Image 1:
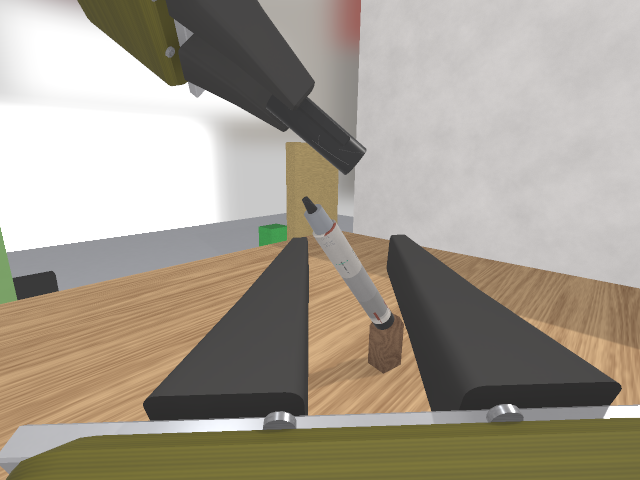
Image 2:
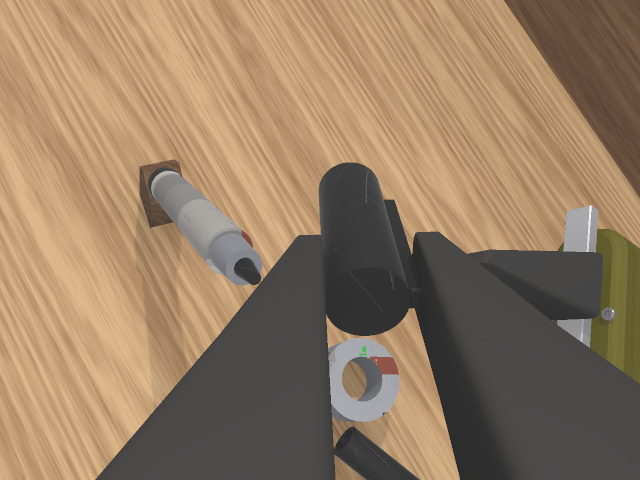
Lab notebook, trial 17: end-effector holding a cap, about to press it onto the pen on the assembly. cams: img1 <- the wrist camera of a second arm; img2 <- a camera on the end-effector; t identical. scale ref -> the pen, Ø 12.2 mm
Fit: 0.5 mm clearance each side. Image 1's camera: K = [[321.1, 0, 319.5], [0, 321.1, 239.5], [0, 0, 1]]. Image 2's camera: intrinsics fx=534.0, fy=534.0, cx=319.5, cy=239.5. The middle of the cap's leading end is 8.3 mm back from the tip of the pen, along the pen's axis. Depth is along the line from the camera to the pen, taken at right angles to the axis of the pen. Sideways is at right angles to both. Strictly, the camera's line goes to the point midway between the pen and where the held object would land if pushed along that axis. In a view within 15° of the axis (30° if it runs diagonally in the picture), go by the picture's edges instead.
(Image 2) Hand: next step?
Tilt the cap's tail end 25 deg up in the image and 12 deg away from the camera, pivoting on its leading end. Shift the cap 33.8 mm down in the image and 2.8 mm toward the camera. Then push it straight on.
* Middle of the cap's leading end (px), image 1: x=355, y=162
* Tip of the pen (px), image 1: x=304, y=198
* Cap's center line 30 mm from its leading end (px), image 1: x=307, y=120
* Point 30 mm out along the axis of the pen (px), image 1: x=274, y=151
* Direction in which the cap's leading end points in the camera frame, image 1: [0.77, 0.61, 0.18]
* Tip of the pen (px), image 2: x=255, y=278
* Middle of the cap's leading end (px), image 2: x=349, y=190
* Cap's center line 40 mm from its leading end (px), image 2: x=363, y=278
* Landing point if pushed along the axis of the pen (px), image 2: x=334, y=183
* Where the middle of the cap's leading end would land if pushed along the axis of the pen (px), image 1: x=362, y=176
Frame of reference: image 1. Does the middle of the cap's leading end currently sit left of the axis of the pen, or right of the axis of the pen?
Right
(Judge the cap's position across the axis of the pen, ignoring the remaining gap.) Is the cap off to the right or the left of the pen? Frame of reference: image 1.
It's off to the right.
